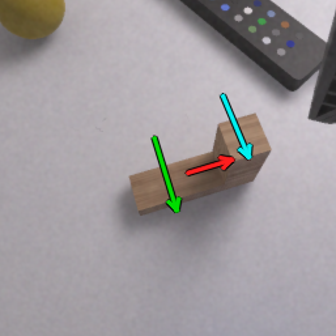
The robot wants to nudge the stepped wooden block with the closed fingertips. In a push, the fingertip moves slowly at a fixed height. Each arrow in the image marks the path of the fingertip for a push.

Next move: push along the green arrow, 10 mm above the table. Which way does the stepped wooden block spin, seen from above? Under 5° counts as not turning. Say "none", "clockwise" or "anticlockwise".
anticlockwise
